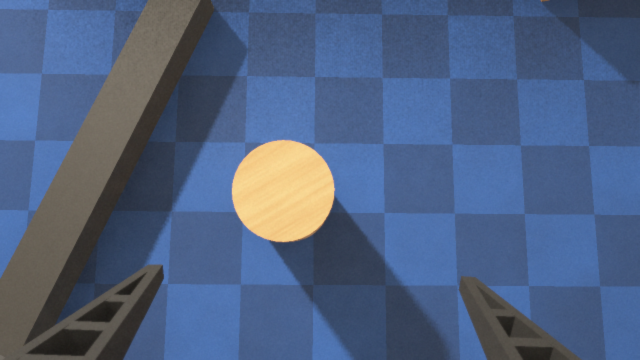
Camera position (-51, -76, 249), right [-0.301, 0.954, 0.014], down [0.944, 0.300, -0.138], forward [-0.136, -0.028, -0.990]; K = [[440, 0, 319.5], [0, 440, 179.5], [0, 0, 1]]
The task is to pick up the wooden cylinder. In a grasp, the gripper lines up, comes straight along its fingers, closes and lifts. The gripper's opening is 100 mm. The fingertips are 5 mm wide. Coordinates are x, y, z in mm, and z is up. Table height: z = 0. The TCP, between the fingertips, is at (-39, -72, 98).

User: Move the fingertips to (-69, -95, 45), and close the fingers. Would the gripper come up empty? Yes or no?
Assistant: No
